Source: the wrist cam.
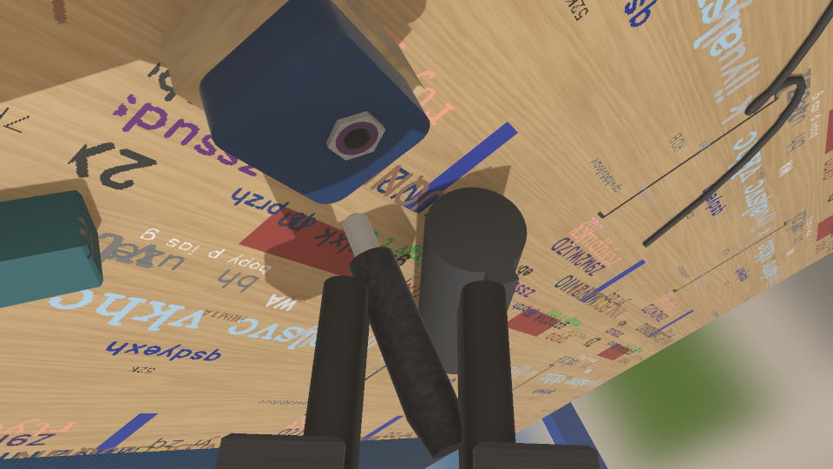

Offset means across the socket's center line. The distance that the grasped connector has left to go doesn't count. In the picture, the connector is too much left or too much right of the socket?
Too much left
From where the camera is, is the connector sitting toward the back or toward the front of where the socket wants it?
back
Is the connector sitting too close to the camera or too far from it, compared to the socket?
Too far
